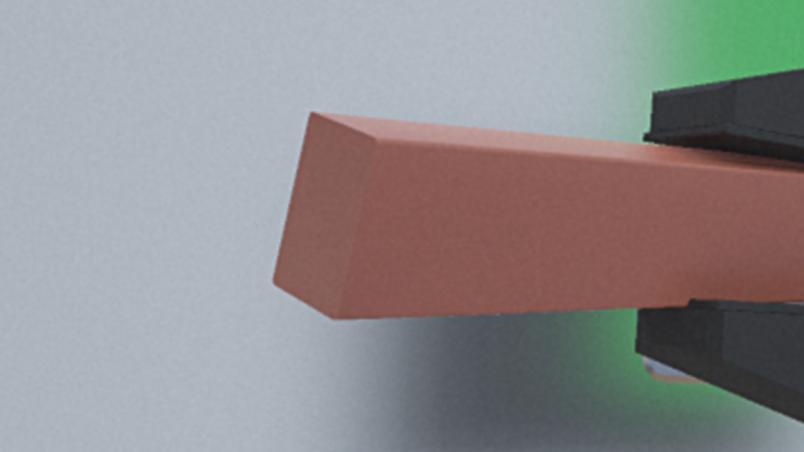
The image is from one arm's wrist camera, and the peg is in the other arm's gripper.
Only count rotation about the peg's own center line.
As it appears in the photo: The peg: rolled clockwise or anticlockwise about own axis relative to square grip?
Clockwise
